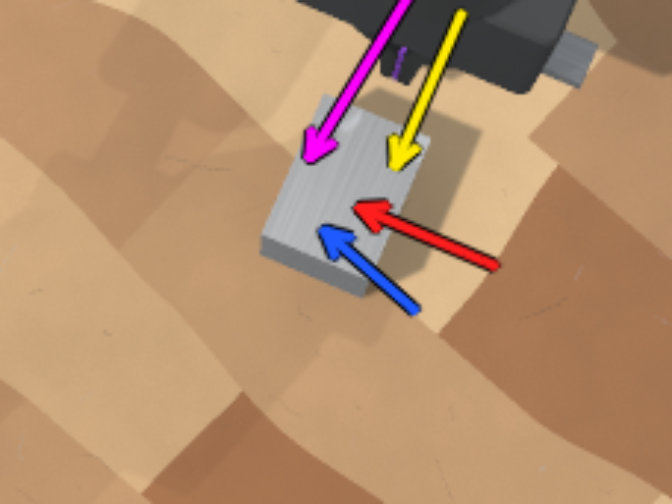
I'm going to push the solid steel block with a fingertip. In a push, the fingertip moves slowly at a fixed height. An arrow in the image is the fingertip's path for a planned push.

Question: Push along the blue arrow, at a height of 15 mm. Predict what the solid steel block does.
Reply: It slides, and turns clockwise by about 35° (seen from above).
